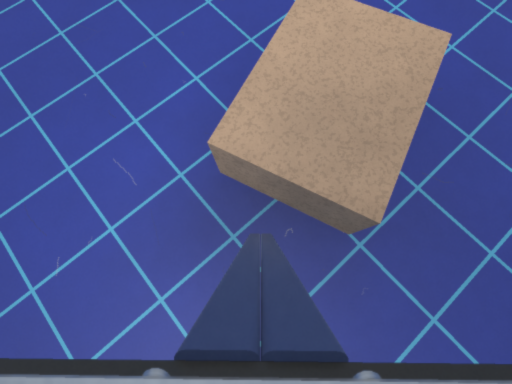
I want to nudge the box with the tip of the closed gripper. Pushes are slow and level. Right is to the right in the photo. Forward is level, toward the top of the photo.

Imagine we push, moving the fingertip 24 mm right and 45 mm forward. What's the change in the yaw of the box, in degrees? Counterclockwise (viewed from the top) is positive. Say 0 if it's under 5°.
0
